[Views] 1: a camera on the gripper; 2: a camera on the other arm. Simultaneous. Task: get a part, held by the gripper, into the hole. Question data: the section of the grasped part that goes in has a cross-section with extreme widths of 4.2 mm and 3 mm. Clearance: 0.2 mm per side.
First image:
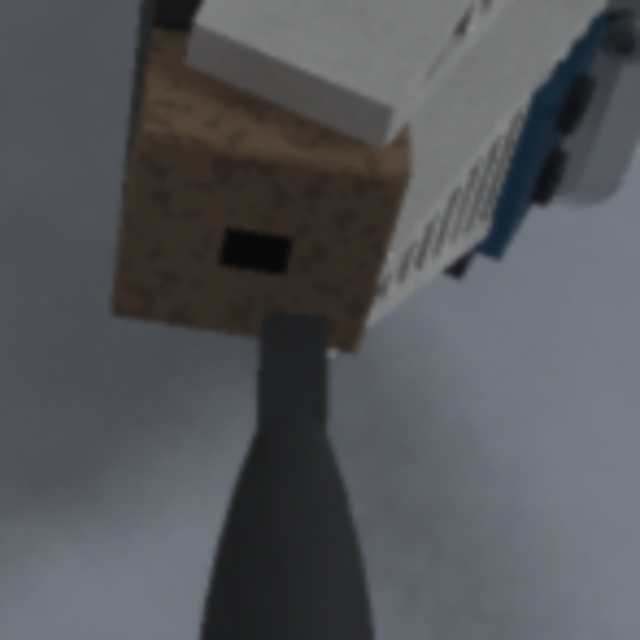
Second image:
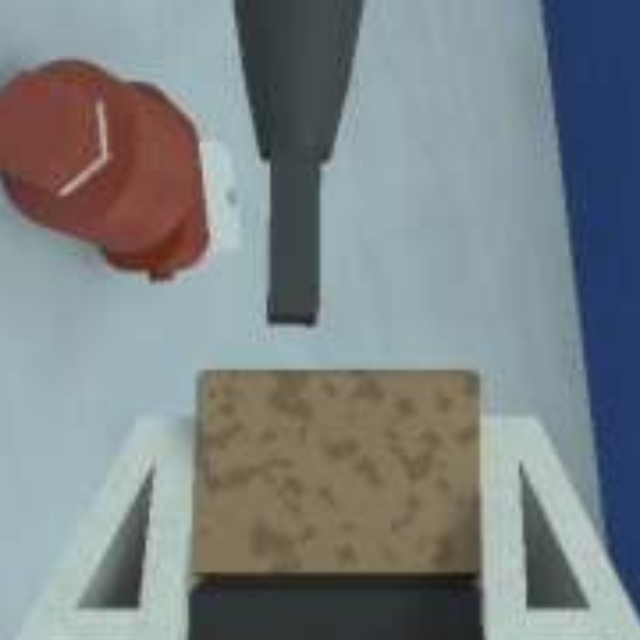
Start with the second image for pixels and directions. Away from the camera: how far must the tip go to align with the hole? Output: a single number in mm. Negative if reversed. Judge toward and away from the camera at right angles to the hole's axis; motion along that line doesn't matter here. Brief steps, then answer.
The second image: tip at [292, 320], hole at [342, 388]
The first image: tip at [293, 329], hole at [255, 251]
Let g be the gap along the axis, d the offset away from the second image's camera, and s the offset to the right in the second image
s ≈ -3.1 mm
In the second image it looks 4.0 mm out along the axis: 0.99 g - 0.13 d = 4.0
In the first image it looks 2.6 mm across the axis (right is positive): -0.99 d + 0.11 s = 2.6
Solving: g = 3.7 mm, d = -3.0 mm
=> 3.0
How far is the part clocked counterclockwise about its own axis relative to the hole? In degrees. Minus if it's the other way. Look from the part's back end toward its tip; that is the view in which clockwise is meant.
5
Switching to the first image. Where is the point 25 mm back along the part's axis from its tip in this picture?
[287, 622]
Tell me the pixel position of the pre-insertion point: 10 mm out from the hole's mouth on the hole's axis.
[252, 357]
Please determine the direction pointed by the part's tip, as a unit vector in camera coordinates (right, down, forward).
[0.00, -0.76, 0.65]
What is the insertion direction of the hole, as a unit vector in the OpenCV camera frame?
[0.00, -0.76, 0.65]
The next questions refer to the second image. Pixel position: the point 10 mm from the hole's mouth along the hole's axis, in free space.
[344, 226]
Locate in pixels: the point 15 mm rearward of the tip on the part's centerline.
[296, 80]
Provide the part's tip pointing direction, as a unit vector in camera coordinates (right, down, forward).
[0.00, 0.95, -0.32]
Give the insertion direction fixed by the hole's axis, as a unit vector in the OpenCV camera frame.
[0.00, 0.95, -0.32]
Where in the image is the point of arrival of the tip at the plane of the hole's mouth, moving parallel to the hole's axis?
[291, 381]
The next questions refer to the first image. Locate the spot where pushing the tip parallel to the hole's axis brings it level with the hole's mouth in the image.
[294, 292]
